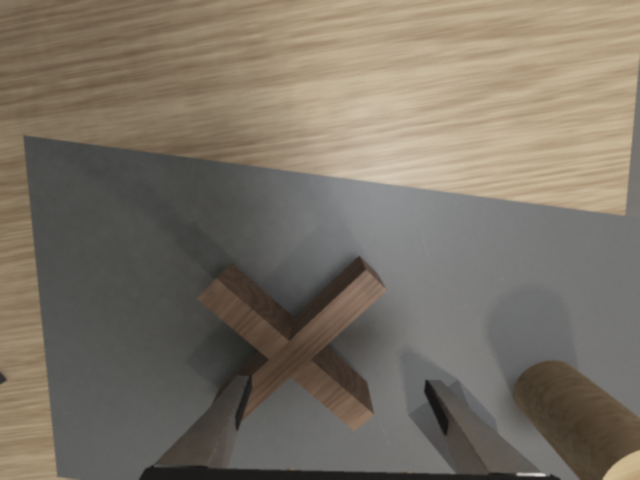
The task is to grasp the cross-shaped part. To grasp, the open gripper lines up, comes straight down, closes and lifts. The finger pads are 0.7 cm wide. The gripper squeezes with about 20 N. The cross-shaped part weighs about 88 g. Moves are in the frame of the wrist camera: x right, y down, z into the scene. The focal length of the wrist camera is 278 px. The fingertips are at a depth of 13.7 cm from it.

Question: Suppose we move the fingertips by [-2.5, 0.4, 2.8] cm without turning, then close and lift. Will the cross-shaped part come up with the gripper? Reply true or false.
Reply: false
